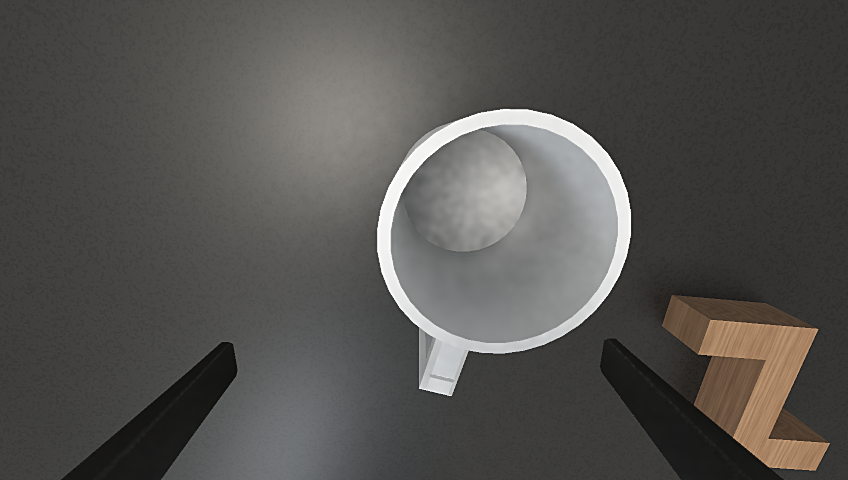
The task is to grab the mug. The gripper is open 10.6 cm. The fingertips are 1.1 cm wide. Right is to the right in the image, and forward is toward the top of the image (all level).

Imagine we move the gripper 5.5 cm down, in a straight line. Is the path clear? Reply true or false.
true

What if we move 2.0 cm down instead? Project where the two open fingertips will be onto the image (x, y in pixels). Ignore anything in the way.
(264, 322) and (573, 319)

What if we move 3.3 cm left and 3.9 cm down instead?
(197, 298) and (469, 296)
